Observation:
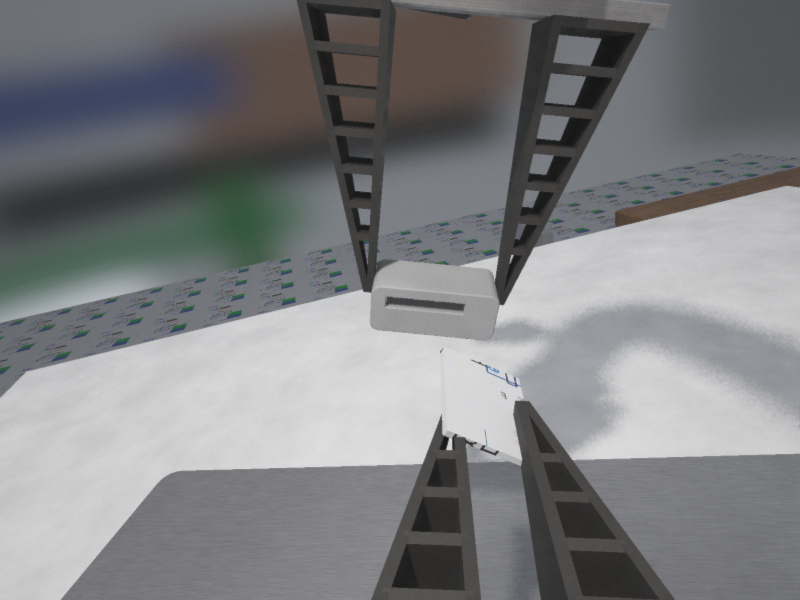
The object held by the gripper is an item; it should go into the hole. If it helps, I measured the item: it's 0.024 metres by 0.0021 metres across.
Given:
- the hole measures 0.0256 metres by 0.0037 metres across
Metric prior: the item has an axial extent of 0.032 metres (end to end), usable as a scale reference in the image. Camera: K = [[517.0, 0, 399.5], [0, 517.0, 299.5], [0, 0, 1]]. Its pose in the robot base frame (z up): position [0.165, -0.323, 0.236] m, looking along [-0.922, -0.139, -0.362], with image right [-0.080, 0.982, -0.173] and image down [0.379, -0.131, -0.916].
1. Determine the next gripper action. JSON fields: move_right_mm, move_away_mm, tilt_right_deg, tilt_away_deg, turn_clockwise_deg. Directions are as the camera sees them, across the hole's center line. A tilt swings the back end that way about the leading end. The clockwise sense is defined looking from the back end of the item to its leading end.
{"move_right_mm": -15.4, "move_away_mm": -2.4, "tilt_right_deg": -1, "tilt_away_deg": 1, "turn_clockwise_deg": -21}
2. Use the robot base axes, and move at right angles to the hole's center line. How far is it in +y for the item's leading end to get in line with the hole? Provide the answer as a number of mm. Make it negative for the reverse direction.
-15.1
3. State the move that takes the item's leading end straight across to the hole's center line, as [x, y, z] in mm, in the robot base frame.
[0.6, -15.1, 3.7]
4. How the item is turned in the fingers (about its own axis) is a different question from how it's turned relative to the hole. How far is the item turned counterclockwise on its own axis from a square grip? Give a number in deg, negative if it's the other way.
-26.6
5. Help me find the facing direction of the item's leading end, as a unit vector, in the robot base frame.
[-0.99, -0.01, 0.14]
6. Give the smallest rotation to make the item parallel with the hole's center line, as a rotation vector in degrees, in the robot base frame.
[0, 1, -1]
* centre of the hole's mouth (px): [425, 305]
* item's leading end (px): [479, 364]
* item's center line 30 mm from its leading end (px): [491, 444]
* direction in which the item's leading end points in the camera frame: [0.05, -0.50, 0.87]
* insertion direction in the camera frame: [0.05, -0.51, 0.86]
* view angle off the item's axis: 37.4°
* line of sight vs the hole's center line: 31.3°
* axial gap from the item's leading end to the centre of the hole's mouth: 29.3 mm
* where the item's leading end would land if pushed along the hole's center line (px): [472, 309]
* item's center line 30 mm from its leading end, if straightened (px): [490, 445]
